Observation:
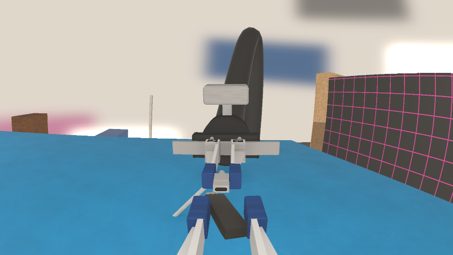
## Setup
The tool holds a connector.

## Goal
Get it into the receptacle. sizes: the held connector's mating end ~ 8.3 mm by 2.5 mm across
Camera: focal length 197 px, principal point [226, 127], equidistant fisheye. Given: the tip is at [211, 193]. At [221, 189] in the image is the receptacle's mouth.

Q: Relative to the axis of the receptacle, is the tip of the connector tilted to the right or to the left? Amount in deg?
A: Left, 19°

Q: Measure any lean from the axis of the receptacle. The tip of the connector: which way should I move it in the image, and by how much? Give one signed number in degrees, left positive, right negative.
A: -19°

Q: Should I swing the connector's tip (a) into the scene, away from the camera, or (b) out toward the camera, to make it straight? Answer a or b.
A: b

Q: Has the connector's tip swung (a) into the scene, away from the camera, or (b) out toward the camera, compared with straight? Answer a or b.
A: a

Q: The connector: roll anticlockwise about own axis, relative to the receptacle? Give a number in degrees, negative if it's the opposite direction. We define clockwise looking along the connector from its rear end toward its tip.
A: -7

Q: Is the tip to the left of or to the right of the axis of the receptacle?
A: Left

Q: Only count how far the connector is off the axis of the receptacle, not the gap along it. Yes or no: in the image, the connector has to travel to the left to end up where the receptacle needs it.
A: No

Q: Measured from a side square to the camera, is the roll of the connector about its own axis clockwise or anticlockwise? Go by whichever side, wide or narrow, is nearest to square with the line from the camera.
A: Clockwise

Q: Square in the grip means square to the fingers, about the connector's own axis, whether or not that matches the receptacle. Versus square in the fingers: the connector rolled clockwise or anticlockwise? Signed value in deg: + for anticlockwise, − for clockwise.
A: -6

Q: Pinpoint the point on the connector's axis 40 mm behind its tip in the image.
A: [232, 225]

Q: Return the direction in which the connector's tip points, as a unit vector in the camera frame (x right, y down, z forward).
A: [-0.33, -0.12, 0.94]

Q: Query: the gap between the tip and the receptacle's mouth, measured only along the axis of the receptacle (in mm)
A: 4.0 mm

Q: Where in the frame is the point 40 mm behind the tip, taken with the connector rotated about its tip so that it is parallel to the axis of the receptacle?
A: [206, 230]

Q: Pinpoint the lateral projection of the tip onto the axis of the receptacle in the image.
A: [220, 192]

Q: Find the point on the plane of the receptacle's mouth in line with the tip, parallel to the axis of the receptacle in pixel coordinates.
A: [211, 190]
